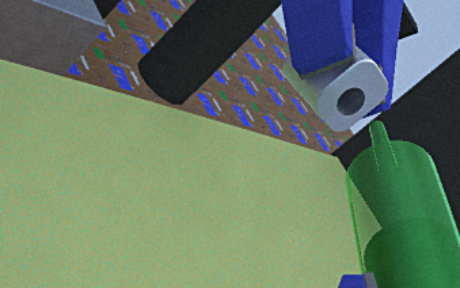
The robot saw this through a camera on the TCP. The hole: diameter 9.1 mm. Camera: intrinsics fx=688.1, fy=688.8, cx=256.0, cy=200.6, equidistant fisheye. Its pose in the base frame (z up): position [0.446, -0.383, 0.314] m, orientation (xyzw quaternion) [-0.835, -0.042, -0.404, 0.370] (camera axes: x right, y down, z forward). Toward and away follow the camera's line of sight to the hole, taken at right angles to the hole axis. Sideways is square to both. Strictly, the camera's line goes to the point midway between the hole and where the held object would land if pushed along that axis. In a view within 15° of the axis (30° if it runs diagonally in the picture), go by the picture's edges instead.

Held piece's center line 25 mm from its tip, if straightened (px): (425, 178)
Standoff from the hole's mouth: 1.3 cm
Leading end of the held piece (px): (376, 126)
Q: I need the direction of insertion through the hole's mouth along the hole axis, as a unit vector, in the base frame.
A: [0.00, 0.98, -0.20]
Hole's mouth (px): (350, 101)
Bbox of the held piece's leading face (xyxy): [369, 120, 383, 133]
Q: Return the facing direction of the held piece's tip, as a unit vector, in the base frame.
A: [0.27, 0.96, 0.05]
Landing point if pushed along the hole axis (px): (354, 104)
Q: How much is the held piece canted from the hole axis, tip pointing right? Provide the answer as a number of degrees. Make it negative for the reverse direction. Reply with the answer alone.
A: 15
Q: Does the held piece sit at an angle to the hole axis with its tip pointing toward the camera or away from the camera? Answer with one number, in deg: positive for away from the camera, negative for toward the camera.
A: 15
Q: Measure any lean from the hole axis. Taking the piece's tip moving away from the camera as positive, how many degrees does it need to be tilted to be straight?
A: -15°
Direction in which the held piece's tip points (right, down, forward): [-0.01, -0.62, 0.78]
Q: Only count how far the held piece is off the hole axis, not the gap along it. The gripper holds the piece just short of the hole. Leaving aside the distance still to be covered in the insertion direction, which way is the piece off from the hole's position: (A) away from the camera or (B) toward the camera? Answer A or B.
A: A
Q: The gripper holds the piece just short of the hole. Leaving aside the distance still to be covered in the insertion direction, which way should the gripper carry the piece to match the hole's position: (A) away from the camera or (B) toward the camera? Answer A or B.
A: B
